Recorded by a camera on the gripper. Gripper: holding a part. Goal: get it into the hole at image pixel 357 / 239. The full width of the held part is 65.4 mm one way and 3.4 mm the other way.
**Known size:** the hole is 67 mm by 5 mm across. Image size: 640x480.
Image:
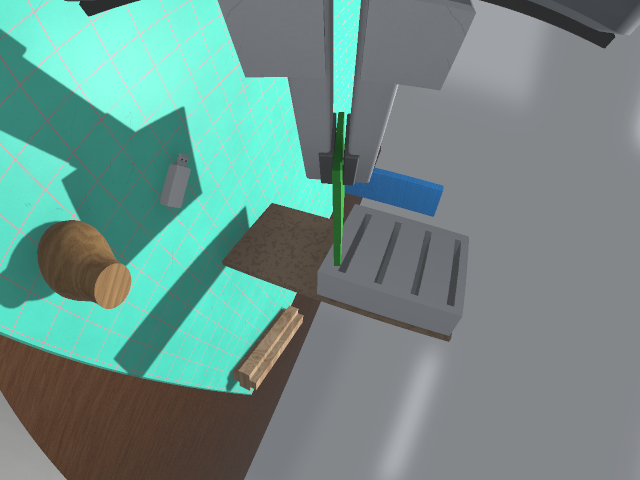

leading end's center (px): (339, 223)
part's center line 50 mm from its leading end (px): (339, 146)
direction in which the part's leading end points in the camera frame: [0.04, 0.72, 0.69]
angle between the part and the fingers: 35°
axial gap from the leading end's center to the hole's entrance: 37.8 mm
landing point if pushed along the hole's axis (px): (336, 267)
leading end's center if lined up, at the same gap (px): (362, 197)
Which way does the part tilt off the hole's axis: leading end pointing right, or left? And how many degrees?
right, 4°
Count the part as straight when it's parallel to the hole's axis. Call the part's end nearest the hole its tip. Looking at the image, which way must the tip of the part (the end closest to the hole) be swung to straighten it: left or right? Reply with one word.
left
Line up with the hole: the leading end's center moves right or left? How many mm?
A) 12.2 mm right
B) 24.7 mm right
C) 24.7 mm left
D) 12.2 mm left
A
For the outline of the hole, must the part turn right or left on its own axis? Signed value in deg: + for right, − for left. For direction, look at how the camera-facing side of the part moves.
-17
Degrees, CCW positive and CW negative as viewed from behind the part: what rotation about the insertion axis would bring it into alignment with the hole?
-17°
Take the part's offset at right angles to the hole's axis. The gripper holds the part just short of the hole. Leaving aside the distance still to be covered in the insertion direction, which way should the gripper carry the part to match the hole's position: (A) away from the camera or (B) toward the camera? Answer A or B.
A
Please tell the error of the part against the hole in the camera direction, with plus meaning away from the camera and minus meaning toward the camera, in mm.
-29.1 mm
